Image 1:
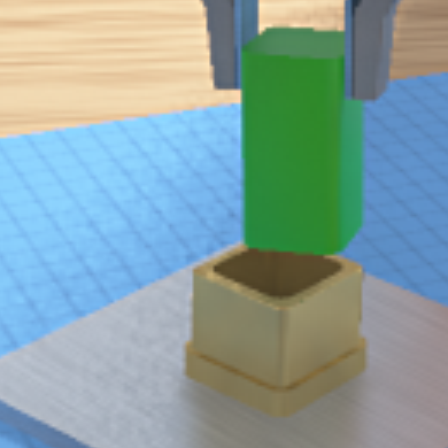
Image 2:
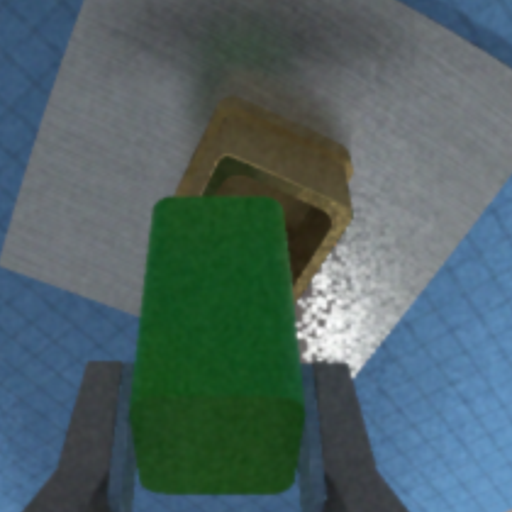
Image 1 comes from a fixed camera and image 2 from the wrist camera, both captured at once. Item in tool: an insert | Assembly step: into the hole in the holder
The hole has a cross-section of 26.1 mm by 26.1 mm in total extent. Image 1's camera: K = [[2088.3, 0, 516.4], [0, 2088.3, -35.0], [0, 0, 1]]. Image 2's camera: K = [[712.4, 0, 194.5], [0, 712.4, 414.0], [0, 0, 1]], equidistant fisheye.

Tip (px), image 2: [217, 248]
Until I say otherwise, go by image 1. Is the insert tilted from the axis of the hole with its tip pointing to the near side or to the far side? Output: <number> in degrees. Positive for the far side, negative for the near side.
-5.7
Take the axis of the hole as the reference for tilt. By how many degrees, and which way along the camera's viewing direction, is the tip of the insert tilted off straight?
5.7° toward the camera
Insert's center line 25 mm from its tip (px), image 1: [303, 139]
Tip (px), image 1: [303, 233]
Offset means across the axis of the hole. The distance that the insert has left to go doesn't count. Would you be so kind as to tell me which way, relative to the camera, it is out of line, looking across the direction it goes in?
Toward the camera
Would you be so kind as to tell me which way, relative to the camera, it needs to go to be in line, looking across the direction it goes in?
Away from the camera
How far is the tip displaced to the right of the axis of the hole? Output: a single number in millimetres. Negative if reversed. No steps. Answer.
6.2
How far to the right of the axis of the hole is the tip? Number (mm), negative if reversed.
6.2
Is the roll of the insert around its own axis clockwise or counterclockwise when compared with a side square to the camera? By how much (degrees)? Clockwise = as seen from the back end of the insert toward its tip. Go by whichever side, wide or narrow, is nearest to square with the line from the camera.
Clockwise, 17.3 degrees
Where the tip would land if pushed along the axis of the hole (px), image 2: [221, 214]
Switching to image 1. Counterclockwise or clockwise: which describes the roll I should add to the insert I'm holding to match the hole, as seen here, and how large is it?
Clockwise, 23.9°.
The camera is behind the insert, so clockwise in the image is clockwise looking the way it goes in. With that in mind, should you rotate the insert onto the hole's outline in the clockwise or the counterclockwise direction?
Rotate it in the clockwise direction.
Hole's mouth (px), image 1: [278, 267]
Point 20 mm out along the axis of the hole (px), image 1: [280, 197]
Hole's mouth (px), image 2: [258, 238]
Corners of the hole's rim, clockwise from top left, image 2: [229, 168], [338, 217], [283, 301], [182, 260]
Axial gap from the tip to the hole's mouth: 13.9 mm
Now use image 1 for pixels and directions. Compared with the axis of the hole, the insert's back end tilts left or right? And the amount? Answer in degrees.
Left, 1.8 degrees
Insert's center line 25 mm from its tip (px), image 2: [217, 334]
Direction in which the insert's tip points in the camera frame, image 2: [0.02, -0.78, 0.63]
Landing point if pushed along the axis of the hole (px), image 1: [302, 283]
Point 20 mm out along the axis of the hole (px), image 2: [257, 291]
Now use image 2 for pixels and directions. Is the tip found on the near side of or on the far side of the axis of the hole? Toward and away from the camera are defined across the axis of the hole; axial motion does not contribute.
Near side
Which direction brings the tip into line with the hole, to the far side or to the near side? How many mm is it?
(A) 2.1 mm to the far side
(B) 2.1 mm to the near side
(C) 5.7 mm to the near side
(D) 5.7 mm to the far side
D
